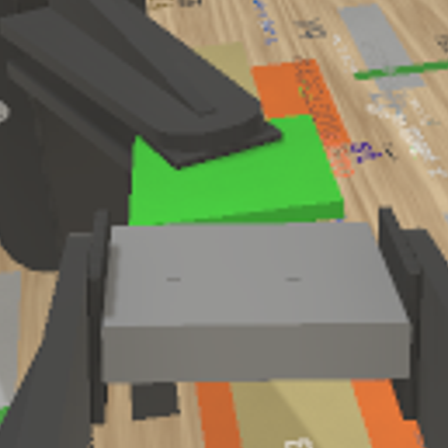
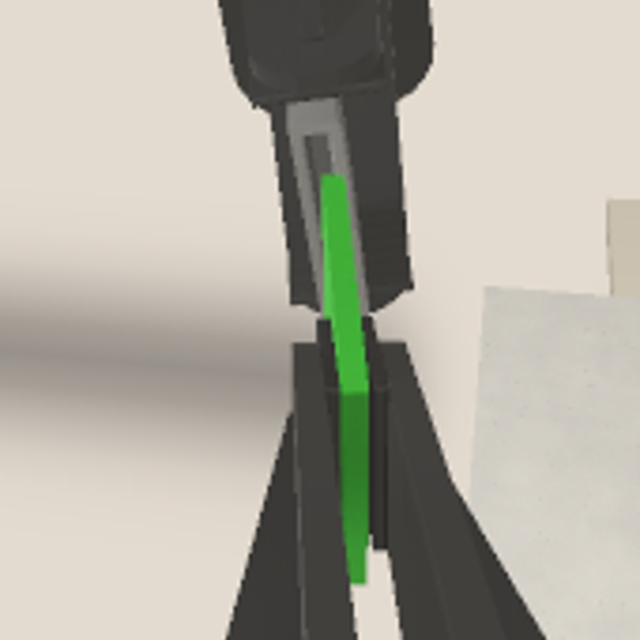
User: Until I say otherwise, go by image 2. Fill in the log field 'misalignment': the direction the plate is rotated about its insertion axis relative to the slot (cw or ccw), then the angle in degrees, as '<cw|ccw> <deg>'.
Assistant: cw 7
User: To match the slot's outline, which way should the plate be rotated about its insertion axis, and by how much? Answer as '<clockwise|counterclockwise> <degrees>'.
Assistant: counterclockwise 7
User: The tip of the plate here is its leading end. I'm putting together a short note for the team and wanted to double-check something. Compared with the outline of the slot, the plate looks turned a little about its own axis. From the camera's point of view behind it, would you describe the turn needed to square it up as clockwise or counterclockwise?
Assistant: Counterclockwise
